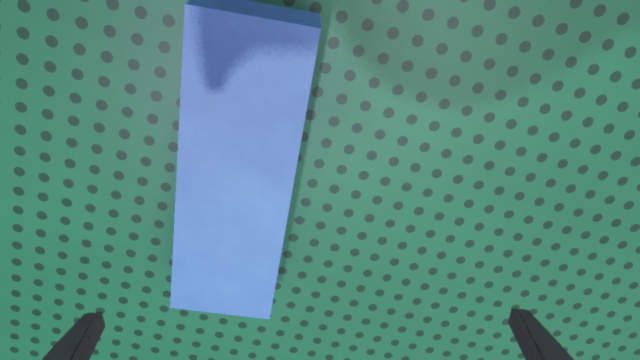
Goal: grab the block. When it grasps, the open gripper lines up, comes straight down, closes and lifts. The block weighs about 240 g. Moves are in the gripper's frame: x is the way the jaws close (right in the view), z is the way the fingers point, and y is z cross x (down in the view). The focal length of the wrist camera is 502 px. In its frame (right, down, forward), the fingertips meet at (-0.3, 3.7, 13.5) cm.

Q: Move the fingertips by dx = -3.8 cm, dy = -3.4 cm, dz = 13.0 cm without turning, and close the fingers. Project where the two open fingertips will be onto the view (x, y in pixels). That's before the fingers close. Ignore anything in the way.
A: (106, 58) and (344, 58)

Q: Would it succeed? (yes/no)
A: yes

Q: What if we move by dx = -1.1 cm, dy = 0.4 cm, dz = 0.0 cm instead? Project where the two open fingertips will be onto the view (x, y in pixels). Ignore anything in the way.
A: (65, 330) and (466, 327)
